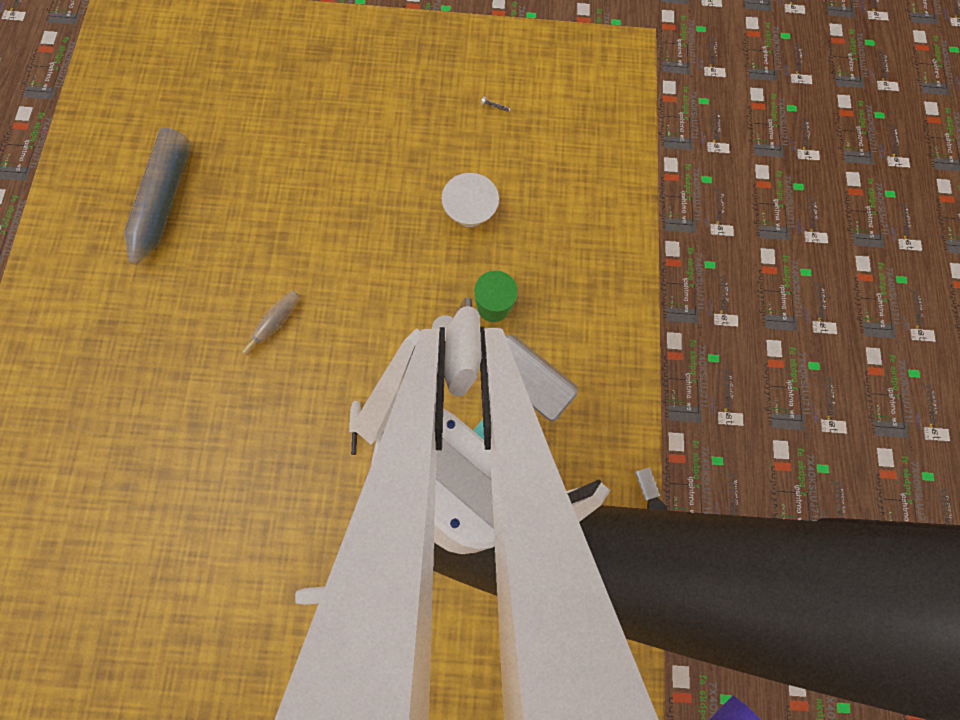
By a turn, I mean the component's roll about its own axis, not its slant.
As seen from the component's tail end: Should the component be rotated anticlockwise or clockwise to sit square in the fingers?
Anticlockwise
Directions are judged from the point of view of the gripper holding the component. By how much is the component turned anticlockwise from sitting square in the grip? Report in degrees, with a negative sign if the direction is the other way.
-30
